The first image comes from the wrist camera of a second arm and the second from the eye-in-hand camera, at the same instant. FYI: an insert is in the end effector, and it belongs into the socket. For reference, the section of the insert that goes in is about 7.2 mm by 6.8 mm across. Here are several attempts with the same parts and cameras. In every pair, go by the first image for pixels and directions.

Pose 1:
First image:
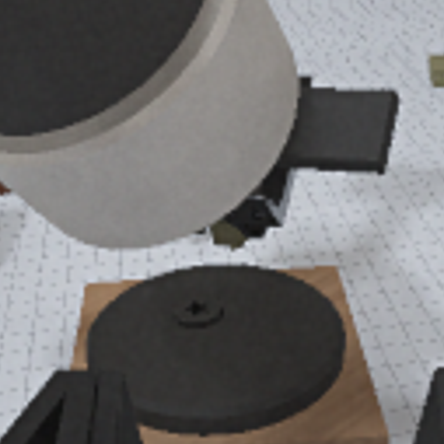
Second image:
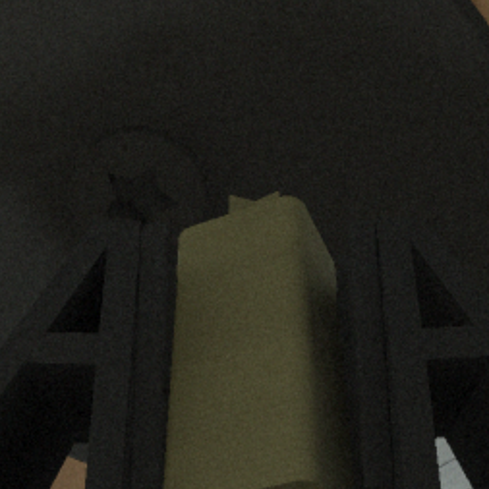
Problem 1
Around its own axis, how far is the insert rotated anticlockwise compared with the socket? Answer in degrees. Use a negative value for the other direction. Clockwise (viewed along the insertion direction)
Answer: -4

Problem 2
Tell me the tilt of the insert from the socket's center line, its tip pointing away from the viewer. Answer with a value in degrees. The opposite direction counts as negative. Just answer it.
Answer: 12
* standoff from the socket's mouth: 21.7 mm

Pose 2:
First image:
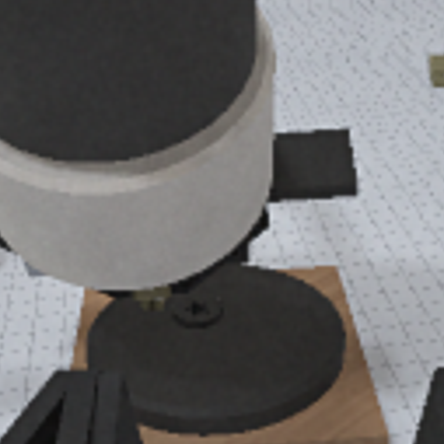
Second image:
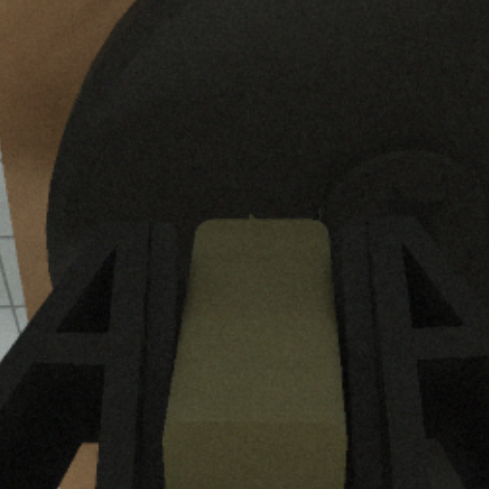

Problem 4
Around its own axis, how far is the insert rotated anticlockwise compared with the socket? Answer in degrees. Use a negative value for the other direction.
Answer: 0

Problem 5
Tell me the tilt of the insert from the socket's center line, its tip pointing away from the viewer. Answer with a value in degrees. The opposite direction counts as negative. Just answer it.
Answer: -8
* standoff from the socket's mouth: 1.9 mm

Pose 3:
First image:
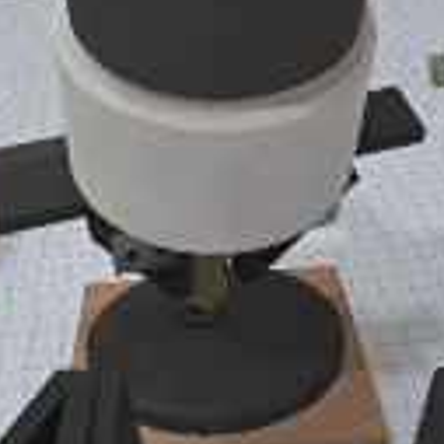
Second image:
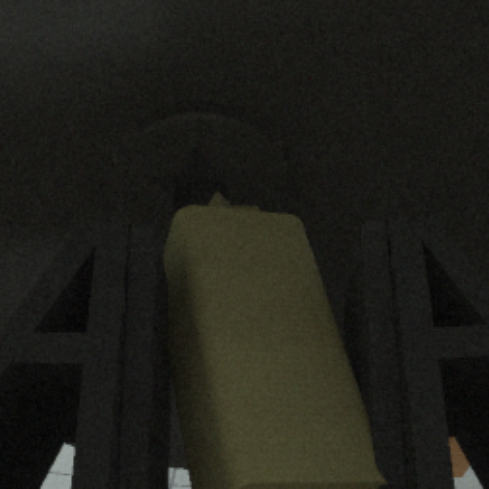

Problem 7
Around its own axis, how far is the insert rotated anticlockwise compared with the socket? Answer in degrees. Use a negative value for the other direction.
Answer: -1

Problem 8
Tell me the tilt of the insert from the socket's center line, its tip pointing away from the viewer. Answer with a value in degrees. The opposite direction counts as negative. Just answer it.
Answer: -2
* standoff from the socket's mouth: 1.9 mm

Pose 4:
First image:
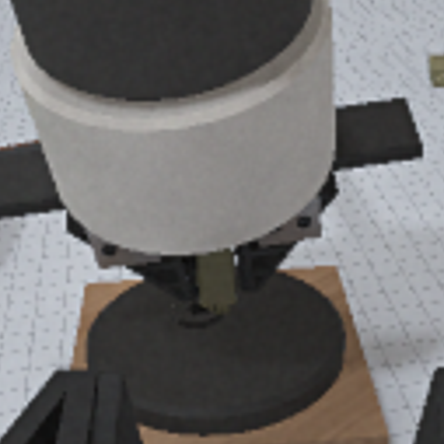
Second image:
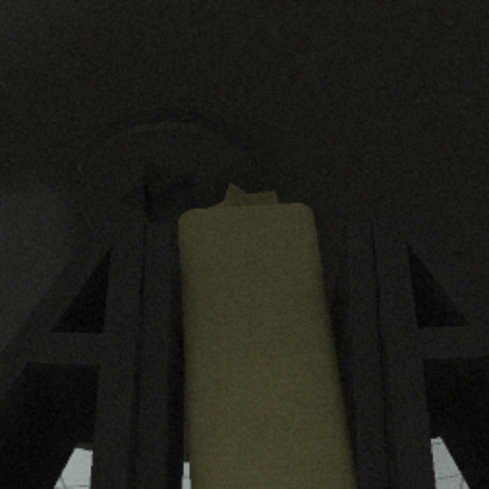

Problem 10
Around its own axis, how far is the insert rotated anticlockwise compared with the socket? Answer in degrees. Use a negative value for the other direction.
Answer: 0

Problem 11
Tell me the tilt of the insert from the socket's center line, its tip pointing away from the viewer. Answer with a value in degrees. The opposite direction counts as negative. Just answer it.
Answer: 3
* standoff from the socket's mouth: 0.3 mm

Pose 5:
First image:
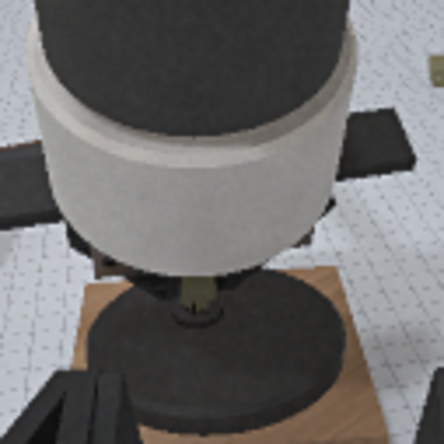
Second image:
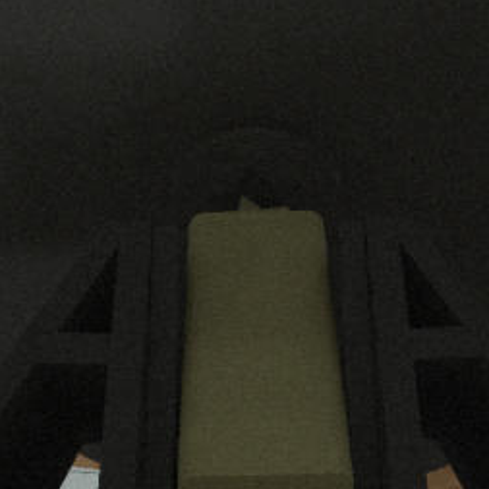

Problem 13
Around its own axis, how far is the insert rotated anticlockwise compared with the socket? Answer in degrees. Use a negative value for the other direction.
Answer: 9

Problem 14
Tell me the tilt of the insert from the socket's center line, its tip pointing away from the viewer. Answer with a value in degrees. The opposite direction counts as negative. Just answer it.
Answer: 0
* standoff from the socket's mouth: 1.5 mm

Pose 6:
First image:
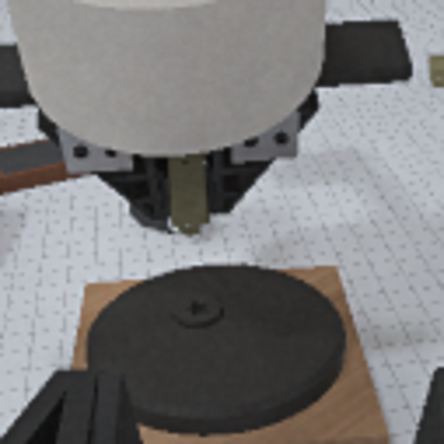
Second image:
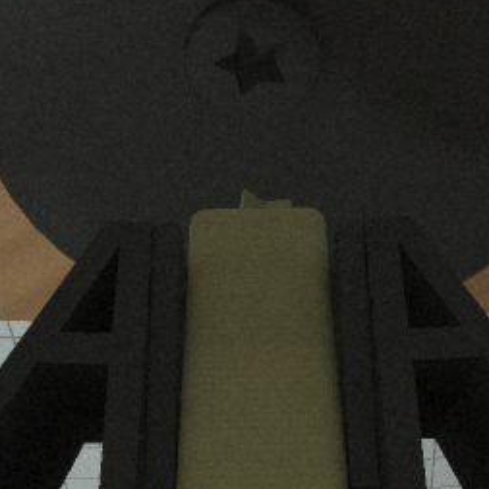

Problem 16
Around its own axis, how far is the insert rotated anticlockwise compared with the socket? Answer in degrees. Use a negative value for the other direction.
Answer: 0

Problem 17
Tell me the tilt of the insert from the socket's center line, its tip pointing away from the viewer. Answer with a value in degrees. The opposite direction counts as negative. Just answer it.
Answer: 0
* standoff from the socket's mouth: 27.5 mm
